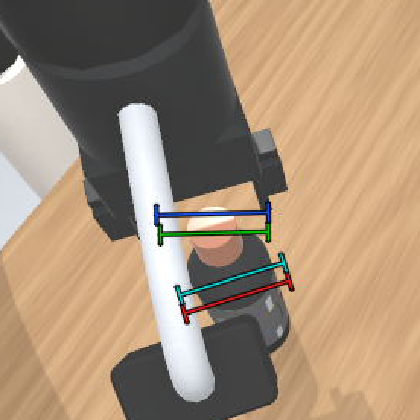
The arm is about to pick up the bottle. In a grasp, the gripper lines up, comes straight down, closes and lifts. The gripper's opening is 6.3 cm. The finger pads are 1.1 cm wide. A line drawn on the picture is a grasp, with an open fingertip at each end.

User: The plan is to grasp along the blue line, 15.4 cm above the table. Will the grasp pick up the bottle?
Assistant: No
